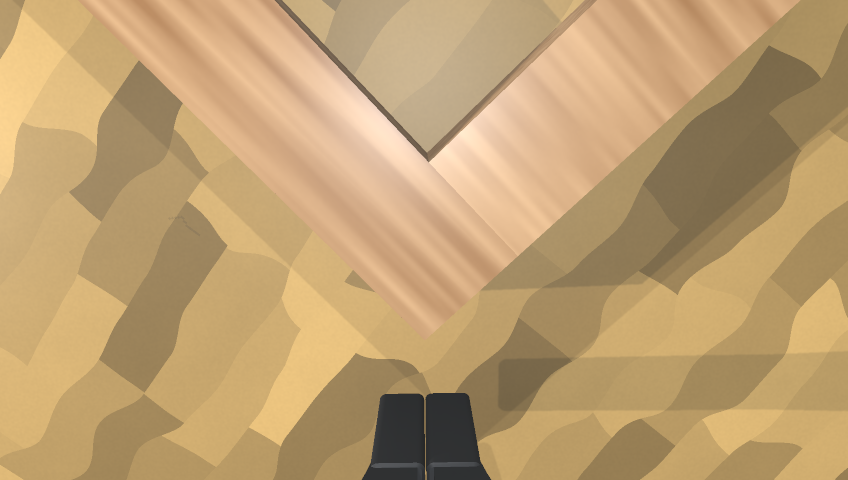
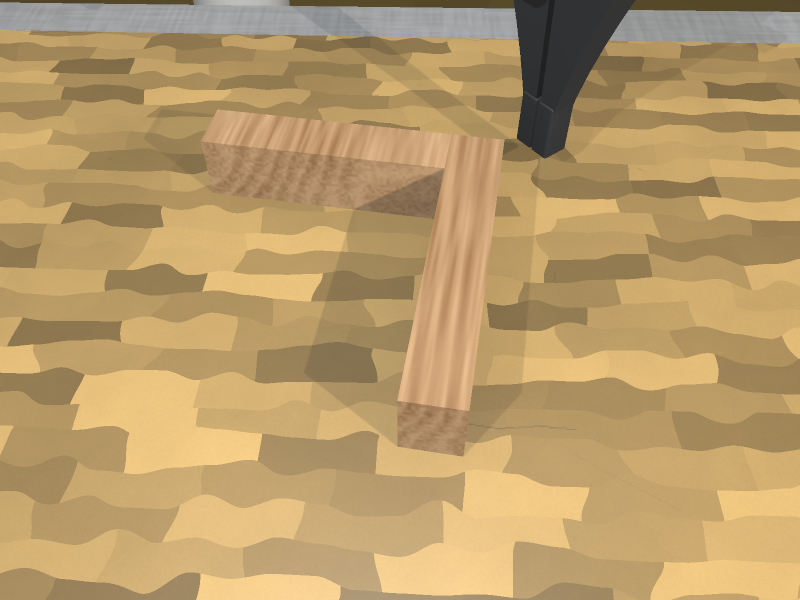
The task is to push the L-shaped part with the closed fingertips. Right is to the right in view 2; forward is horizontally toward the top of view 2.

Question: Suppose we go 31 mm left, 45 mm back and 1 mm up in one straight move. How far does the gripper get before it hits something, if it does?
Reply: About 18 mm
